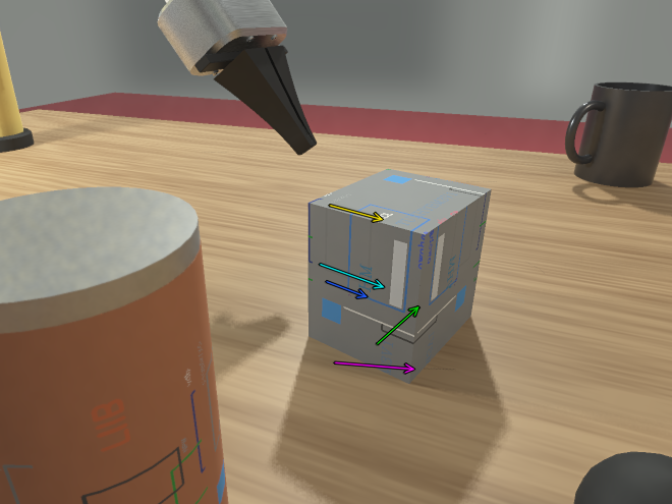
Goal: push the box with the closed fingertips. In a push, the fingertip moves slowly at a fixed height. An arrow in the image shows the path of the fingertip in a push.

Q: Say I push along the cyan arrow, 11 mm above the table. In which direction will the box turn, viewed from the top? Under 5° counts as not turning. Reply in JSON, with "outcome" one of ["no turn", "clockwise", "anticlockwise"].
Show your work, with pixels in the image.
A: The push goes from (320, 264) to (382, 286).
In the image, it goes mostly right.
The center of mass is at (397, 264). Projected to the push's height, it's at (393, 311).
The push's line passes above the center of mass.
Pushing right, above the center of mass, turns it clockwise.
Answer: {"outcome": "clockwise"}
